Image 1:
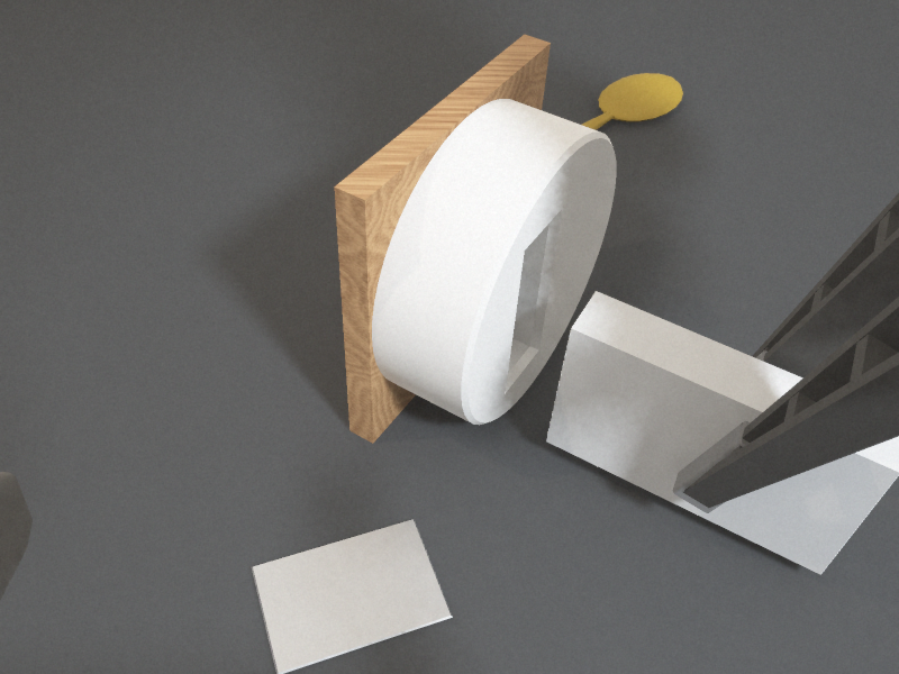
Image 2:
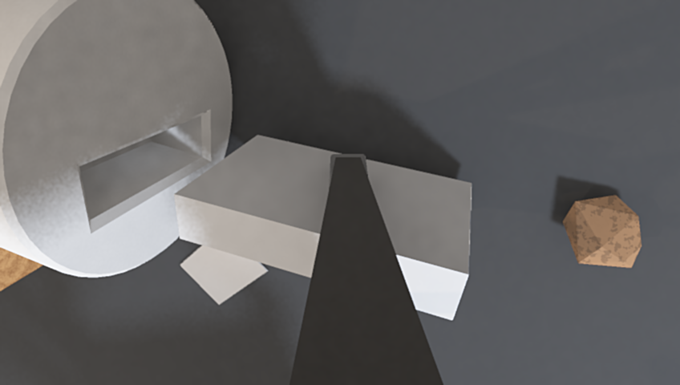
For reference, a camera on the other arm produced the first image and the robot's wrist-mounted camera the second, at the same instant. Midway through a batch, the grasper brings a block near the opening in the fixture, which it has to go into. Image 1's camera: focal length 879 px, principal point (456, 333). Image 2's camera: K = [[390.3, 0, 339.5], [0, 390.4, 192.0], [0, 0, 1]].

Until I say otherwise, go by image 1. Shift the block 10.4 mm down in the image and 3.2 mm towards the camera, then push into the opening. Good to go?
No. That move goes the wrong way. Swing the block's back end 3° towards the camera, pivoting on its tip. Shift the block 10.4 mm up in the image and 3.2 mm towards the camera. Then push it straight in.
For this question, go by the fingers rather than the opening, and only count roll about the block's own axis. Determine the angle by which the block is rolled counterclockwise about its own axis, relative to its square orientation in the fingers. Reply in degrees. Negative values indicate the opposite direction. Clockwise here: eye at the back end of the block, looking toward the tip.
-1
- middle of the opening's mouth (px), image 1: (532, 305)
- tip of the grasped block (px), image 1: (569, 370)
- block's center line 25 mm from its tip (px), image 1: (667, 415)
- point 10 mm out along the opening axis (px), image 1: (569, 322)
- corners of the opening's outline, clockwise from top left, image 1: (558, 218), (536, 349), (509, 383), (527, 252)
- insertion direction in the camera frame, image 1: [-0.85, -0.41, 0.34]
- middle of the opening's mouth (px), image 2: (159, 162)
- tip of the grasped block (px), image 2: (223, 180)
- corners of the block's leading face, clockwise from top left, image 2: (173, 193), (257, 134), (257, 170), (179, 238)
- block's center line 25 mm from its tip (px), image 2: (301, 200)
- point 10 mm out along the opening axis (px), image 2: (190, 172)
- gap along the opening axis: 14.1 mm
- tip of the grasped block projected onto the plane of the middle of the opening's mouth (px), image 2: (182, 167)
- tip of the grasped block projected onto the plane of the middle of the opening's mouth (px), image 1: (517, 346)
